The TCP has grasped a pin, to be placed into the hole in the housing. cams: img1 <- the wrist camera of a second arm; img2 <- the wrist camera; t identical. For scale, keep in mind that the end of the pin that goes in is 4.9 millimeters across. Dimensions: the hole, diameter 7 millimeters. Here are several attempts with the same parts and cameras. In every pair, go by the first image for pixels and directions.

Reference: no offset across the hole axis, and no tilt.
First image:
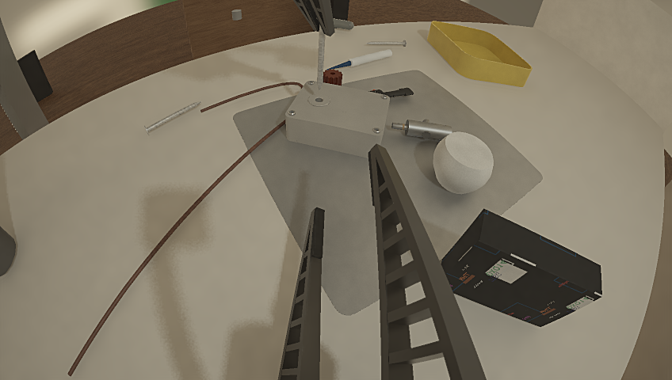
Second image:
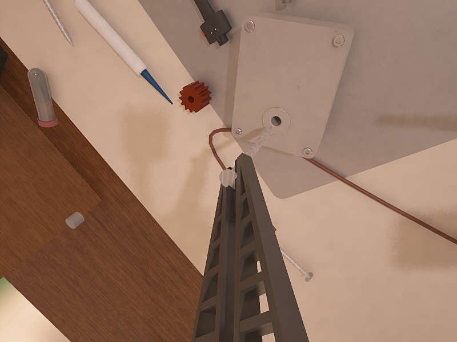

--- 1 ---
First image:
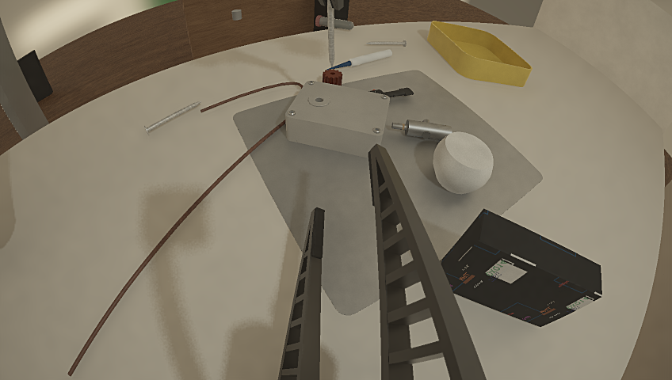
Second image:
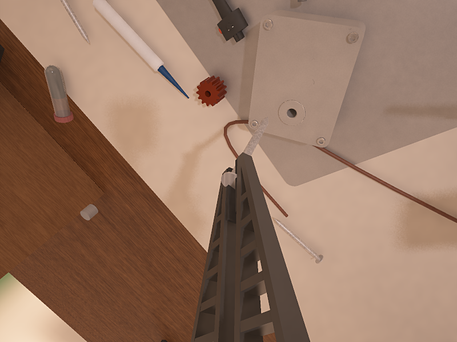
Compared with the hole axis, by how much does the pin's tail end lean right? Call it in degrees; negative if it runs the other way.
-4.7
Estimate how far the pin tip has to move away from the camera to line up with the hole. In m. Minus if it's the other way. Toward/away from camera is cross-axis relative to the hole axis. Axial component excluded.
-0.0080
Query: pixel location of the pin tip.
(331, 67)

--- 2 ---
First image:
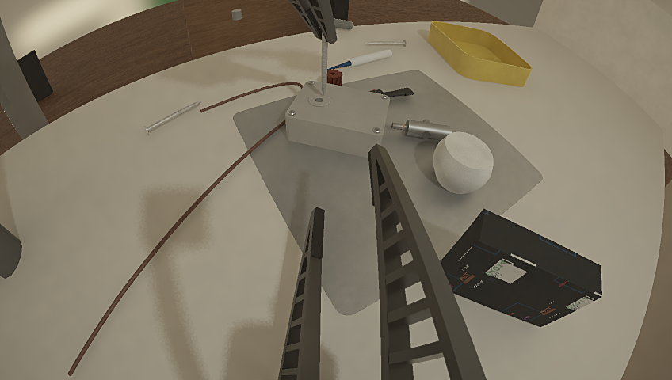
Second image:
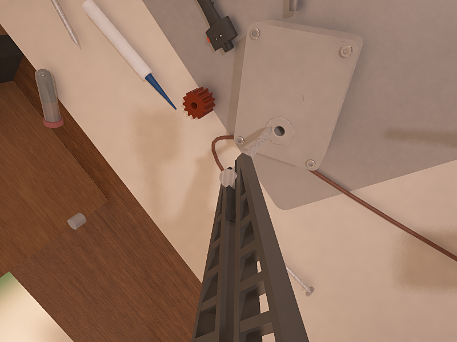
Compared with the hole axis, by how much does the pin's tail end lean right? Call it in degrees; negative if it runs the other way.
-1.6
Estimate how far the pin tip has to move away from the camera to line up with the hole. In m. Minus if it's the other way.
-0.0041
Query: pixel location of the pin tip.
(323, 95)
